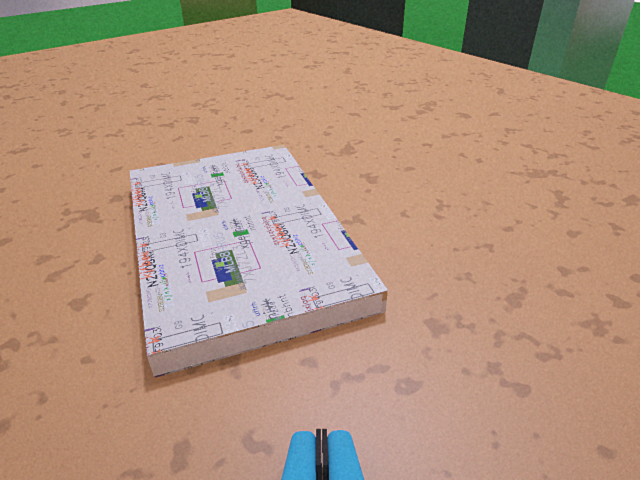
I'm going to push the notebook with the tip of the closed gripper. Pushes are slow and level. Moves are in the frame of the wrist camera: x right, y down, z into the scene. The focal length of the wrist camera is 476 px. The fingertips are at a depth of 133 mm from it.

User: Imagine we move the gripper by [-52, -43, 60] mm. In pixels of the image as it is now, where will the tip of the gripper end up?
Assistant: [191, 276]

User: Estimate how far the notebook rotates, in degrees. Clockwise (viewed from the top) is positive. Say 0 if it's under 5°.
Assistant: 17

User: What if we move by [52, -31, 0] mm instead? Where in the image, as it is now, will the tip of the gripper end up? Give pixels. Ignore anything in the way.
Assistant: [507, 335]
